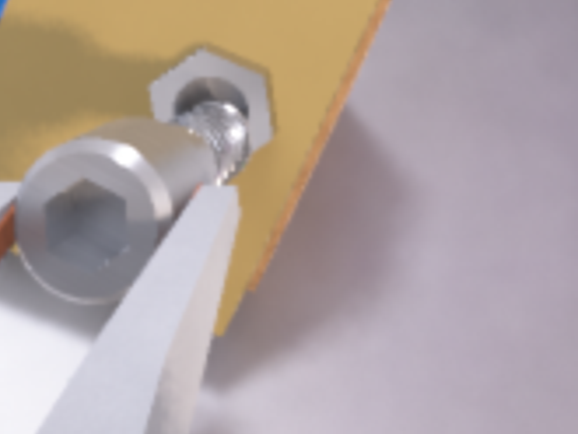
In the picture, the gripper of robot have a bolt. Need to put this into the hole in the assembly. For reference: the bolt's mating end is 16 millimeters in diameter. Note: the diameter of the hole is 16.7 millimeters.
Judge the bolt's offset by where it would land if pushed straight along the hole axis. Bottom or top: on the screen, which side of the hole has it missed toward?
top

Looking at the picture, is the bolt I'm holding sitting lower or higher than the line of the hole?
higher

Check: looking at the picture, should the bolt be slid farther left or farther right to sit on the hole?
Farther left

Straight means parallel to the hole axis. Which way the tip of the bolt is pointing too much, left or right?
It points too much to the right.

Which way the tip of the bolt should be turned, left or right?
It should be turned to the left.

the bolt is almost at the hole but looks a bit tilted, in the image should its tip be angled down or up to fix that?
its tip should be angled up.

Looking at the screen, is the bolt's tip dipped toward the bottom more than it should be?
Yes
